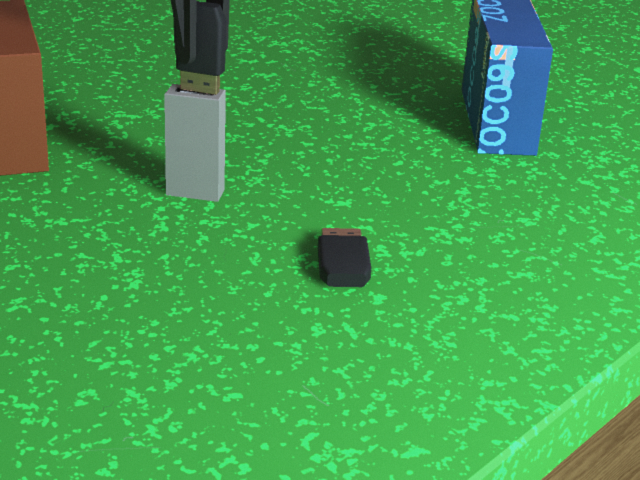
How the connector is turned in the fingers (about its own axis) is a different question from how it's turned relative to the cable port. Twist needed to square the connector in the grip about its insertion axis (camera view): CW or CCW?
CW

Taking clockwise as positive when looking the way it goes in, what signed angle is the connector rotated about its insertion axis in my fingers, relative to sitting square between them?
-29.4°

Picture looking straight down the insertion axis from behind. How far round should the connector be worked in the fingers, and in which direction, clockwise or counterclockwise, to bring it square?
29.4° clockwise

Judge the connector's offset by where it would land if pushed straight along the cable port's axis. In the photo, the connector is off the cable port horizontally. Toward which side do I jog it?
The left side

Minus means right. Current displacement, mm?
-2.1 mm

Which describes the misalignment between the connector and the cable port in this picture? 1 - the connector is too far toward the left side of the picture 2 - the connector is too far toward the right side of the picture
2

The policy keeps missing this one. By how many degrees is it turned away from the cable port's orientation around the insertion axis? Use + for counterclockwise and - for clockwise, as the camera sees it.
-6.0°

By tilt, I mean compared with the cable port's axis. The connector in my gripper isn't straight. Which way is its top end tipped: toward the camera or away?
Away from the camera.

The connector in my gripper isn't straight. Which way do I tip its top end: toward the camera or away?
Toward the camera.
